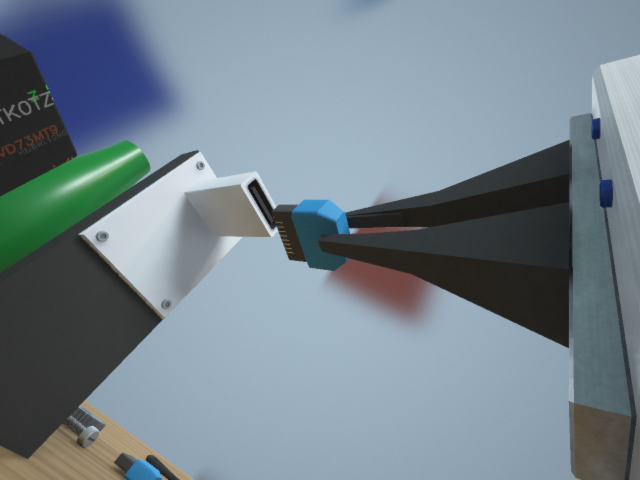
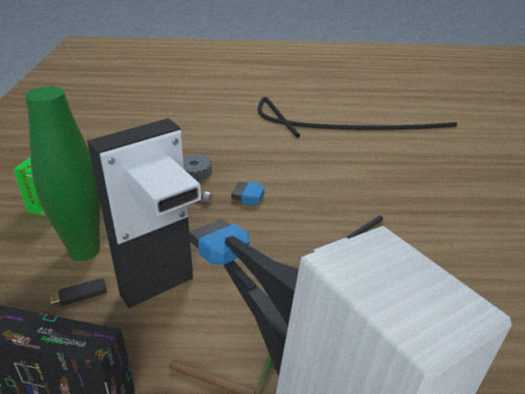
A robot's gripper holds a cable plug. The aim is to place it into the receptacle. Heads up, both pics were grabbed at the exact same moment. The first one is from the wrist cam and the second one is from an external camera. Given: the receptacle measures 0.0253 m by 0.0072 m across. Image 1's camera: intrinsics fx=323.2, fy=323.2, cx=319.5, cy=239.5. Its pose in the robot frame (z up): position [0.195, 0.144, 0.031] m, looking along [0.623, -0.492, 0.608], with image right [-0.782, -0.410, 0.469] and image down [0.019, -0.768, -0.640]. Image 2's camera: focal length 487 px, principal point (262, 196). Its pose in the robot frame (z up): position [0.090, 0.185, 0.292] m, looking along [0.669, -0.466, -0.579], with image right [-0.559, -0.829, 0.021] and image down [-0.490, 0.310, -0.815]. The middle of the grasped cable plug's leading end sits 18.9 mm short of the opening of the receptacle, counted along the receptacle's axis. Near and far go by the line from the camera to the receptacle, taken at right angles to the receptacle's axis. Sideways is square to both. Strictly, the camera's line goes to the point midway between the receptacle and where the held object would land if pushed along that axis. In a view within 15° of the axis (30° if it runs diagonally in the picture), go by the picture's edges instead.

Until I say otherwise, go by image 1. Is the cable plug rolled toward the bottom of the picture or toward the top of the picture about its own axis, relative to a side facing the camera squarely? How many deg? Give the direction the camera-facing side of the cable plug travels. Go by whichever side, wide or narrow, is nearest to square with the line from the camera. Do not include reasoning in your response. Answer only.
Down, 35.8°
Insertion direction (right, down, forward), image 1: [-0.80, -0.01, 0.60]

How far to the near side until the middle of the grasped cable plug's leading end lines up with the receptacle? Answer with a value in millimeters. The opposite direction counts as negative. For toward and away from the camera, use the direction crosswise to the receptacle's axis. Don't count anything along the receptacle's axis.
-7.1

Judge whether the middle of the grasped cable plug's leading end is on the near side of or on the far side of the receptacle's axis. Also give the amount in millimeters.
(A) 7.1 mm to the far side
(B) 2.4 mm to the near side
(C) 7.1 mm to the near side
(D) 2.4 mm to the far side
C
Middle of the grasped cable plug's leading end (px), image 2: (205, 229)
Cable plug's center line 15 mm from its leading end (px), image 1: (314, 235)
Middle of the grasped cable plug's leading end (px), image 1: (284, 233)
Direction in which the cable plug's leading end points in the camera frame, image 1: [-0.85, -0.07, 0.52]
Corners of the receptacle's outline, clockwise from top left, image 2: (158, 201), (196, 187), (197, 197), (159, 211)
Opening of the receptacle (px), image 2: (178, 199)
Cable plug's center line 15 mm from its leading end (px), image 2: (221, 241)
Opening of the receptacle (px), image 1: (264, 205)
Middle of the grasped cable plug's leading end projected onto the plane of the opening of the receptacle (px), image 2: (189, 213)
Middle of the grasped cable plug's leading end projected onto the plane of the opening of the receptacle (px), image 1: (254, 233)
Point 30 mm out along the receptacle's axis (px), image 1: (314, 201)
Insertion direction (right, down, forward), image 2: [-0.59, -0.48, 0.65]

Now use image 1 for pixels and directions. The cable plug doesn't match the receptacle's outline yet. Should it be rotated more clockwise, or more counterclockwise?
It should be rotated more counterclockwise.

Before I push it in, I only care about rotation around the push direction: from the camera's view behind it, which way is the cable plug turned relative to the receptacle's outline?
Clockwise
